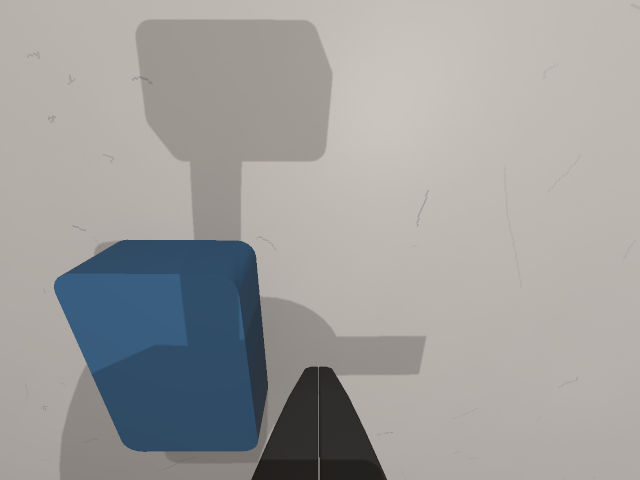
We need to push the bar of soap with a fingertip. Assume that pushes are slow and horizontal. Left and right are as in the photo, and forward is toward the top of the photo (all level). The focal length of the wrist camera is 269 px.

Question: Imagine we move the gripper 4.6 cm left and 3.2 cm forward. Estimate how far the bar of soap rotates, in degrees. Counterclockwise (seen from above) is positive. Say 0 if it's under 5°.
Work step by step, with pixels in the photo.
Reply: The push goes from (318, 371) to (186, 304).
In the photo, it goes mostly left.
The center of mass is at (187, 351). Projected to the push's height, it's at (182, 359).
The push's line passes above the center of mass.
Pushing left, above the center of mass, turns it counterclockwise.
Answer: 32
